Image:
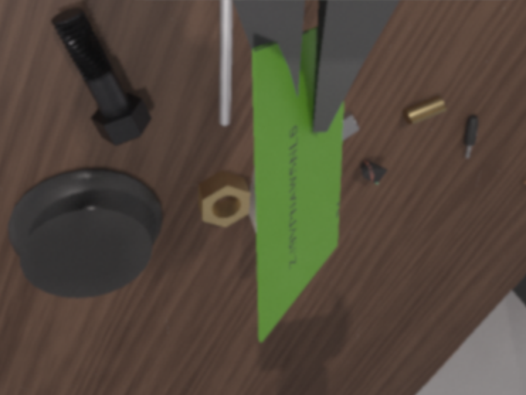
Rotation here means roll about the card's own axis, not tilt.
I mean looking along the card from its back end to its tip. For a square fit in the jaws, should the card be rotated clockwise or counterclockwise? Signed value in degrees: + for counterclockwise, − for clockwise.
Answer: 31
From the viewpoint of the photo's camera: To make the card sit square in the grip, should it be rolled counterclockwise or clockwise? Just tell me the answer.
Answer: counterclockwise
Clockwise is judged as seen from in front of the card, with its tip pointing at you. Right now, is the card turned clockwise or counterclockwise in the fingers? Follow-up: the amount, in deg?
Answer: counterclockwise, 31 deg
